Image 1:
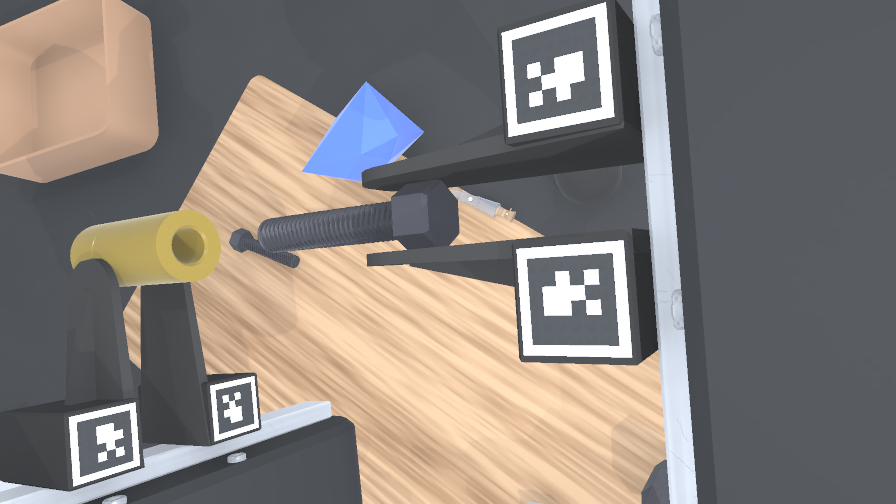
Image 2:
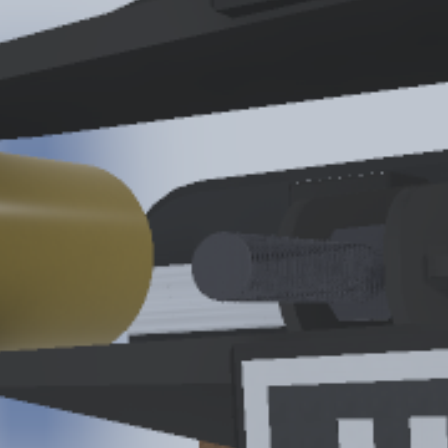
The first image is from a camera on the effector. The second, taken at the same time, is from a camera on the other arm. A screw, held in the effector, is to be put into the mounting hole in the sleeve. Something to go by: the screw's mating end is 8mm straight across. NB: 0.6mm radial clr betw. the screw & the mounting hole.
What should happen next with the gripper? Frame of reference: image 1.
It's lined up and straight, so push it straight in.
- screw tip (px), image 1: x=270, y=235
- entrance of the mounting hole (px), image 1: x=190, y=245
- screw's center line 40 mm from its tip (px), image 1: x=415, y=218
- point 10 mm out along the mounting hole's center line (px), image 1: x=215, y=242
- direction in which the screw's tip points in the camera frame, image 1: [-0.85, 0.07, 0.52]
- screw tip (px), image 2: x=220, y=266
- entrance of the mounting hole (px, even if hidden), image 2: x=72, y=259
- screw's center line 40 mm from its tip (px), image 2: x=364, y=273
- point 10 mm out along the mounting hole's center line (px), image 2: x=128, y=262
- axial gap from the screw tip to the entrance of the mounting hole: 29.2 mm
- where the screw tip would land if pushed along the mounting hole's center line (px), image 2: x=72, y=259
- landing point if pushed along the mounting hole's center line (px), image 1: x=190, y=245
